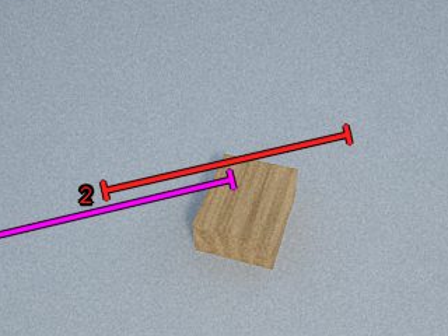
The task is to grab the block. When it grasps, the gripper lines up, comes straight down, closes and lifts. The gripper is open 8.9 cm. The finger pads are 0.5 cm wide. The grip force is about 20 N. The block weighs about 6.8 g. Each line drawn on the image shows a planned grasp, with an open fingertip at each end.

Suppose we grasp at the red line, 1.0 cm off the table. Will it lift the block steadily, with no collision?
No
